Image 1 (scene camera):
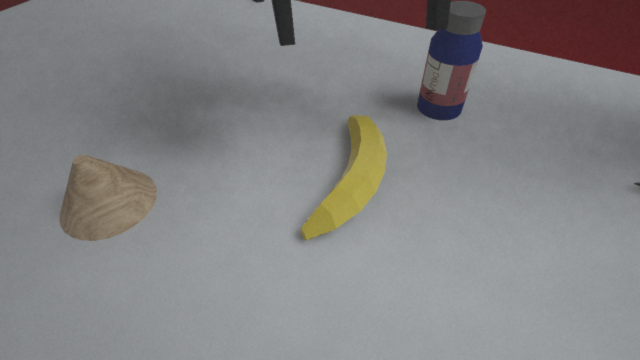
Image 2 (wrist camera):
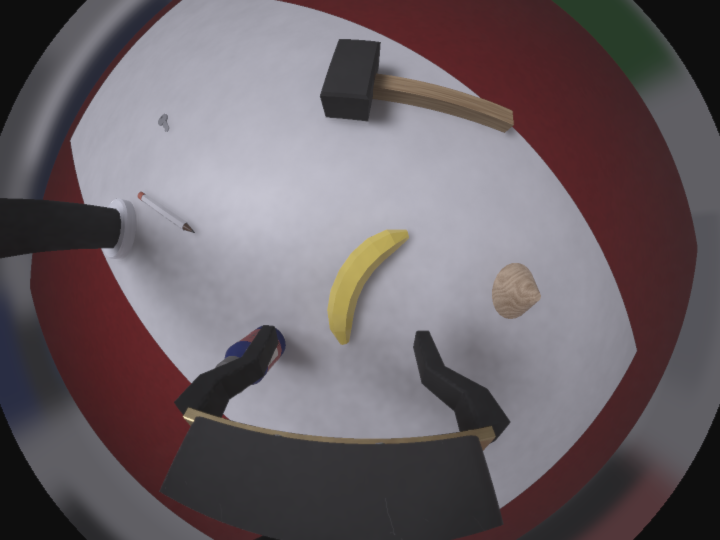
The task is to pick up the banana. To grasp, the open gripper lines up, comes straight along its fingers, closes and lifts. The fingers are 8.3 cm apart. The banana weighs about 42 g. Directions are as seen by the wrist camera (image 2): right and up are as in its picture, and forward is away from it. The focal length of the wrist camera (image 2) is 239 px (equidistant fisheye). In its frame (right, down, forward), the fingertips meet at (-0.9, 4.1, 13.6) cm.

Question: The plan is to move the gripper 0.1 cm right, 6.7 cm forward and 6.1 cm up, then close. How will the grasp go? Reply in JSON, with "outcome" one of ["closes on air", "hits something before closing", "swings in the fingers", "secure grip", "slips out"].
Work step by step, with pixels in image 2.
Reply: Open fingertips: (302, 245) and (398, 247)
Their height above the table: 2.4 cm
Way in: clear.
The fingers overlap it by 0.1 cm from their tips.
They meet a corner or a slope.
That's too steep for friction to hold.
Answer: {"outcome": "slips out"}

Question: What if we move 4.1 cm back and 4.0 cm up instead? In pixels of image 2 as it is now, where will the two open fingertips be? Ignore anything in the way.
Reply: (243, 269) and (438, 274)

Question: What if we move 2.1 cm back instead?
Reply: (263, 345) and (423, 351)
